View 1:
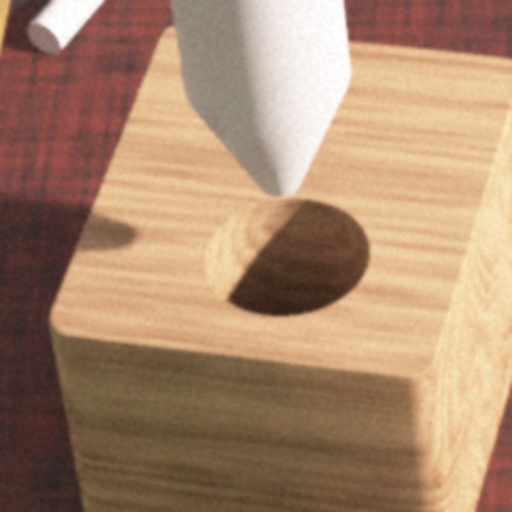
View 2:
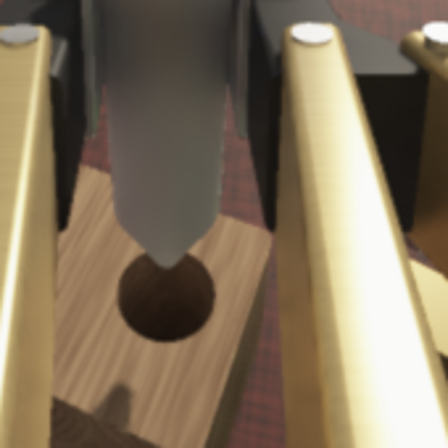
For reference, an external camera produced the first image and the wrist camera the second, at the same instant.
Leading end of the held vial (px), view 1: (279, 182)
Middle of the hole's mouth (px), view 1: (287, 256)
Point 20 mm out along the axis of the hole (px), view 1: (273, 144)
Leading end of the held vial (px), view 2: (166, 255)
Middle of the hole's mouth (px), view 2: (166, 292)
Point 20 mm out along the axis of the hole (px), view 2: (165, 237)
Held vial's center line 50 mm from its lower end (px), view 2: (166, 83)
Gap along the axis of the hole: 13.6 mm
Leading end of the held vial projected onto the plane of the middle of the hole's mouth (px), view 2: (167, 292)
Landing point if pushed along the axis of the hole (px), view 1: (289, 258)
